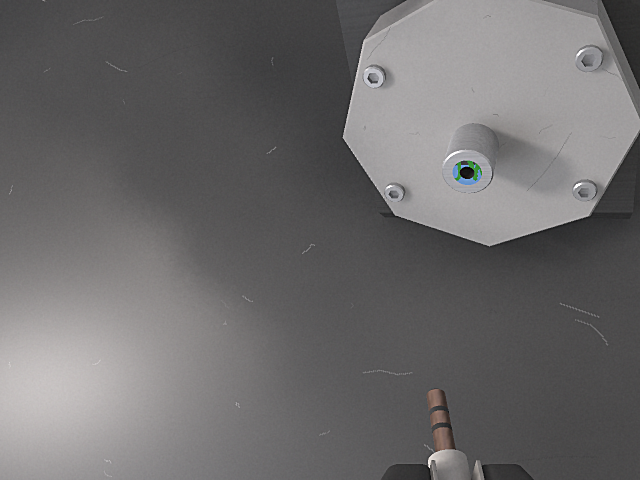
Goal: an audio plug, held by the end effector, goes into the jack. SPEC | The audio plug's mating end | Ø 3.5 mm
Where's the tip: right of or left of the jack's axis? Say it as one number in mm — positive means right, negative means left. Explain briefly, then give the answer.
Tip at [435, 392], jack at [467, 172]
Gap along the axis ≈ 70.2 mm
Pushed straight in, it lands at [480, 186]
Its miss has a component of 16.0 px right
Scale that way ≈ 3.82 px/mm
Offset = 16.0 / 3.82 = 4.2 mm
Answer: 4.2
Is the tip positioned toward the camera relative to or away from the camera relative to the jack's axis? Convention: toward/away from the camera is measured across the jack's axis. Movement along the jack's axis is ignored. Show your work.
Tip at [435, 392], jack at [467, 172]
Gap along the axis ≈ 70.2 mm
Pushed straight in, it lands at [480, 186]
Its miss has a component of 10.7 px away from the camera
Scale that way ≈ 3.15 px/mm
Offset = 10.7 / 3.15 = 3.4 mm
Answer: Away
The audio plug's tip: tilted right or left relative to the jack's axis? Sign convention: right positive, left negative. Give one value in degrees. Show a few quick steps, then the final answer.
Tip at [435, 392]
10 mm back along its center line: [443, 439]
If it were straight, that would be at [425, 437]
The difference has a component of 18.1 px right
At about 5.91 px/mm, that's 18.1 / 5.91 = 3.1 mm
Its tail end leans asin(3.1 / 10) = 18° that way, so its tip points left
Answer: -18
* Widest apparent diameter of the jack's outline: 15 px
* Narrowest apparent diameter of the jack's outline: 12 px
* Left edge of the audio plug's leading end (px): [428, 392]
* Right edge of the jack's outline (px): [474, 174]
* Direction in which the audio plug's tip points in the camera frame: [0.00, -0.63, 0.78]
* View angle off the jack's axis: 33°
